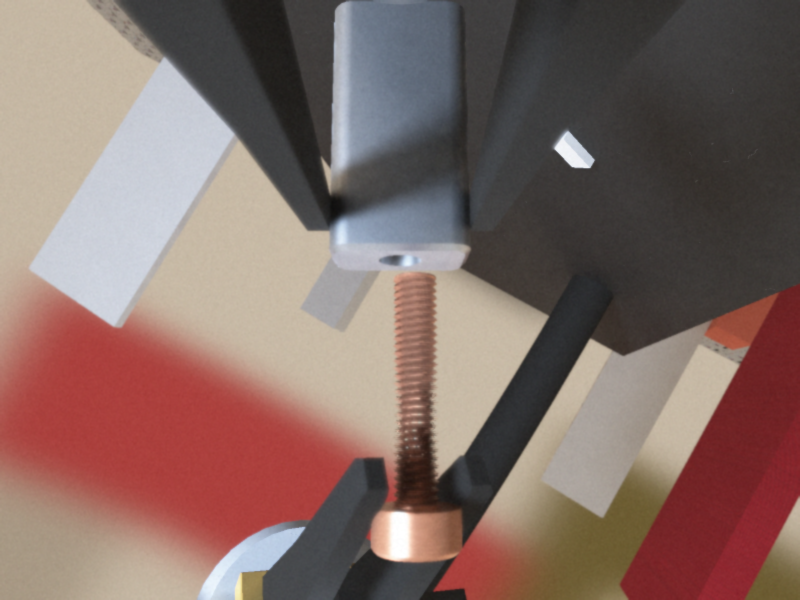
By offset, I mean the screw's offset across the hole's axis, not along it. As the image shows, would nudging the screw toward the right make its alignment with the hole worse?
Yes

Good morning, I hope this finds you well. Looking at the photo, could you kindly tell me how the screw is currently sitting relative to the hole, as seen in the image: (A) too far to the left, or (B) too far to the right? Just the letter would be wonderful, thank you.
B

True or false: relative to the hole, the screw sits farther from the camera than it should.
False

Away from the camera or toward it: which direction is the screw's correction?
Away from the camera.
